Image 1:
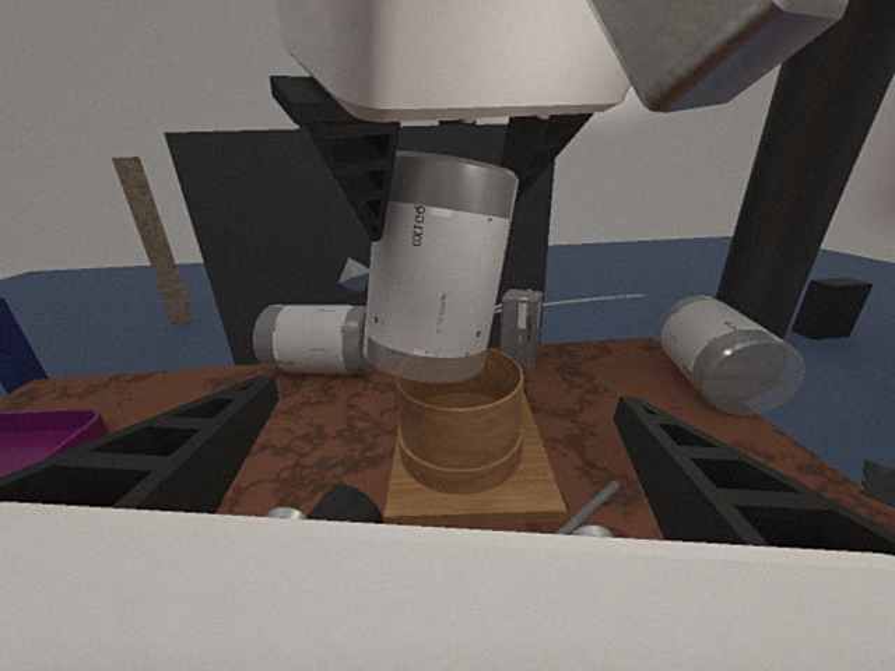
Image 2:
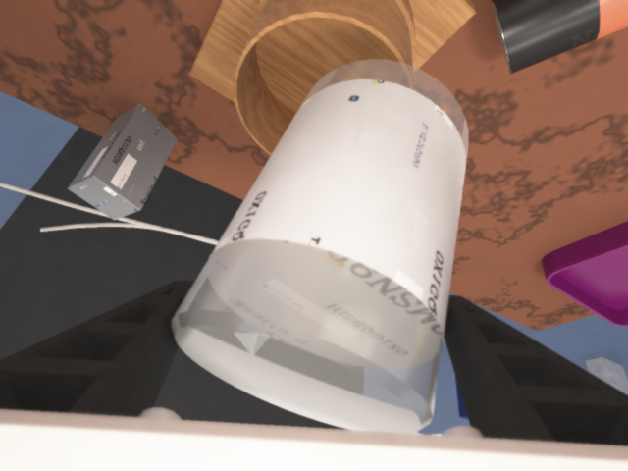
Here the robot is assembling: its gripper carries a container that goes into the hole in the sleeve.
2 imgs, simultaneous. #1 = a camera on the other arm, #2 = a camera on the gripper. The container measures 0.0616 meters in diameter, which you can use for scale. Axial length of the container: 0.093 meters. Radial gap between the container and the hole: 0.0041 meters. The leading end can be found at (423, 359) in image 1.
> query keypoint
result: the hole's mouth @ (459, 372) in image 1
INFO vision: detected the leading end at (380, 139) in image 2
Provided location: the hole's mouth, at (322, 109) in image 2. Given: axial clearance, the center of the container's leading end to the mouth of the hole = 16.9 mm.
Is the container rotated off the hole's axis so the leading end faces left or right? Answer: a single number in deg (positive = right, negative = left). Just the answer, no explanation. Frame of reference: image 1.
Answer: -10
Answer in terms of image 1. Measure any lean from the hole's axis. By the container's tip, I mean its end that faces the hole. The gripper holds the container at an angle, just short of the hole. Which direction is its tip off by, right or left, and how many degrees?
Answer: Left, 10 degrees
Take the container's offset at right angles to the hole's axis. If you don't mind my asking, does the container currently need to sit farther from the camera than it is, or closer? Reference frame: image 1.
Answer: farther
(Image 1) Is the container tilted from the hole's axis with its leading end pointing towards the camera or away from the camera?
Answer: towards
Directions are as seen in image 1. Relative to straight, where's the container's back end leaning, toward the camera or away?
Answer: It's leaning away from the camera.
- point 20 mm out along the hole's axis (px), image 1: (458, 340)
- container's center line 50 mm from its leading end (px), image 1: (436, 262)
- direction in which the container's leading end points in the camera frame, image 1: [-0.14, 0.94, 0.31]
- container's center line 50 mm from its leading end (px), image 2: (343, 242)
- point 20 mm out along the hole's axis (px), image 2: (316, 142)
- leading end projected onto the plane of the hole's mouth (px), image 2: (380, 111)
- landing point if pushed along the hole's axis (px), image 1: (425, 386)
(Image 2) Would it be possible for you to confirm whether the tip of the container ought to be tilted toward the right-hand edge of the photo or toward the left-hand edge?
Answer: It ought to be tilted toward the left-hand edge.
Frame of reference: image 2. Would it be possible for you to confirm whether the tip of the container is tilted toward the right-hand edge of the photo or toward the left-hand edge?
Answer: It is tilted toward the right-hand edge.
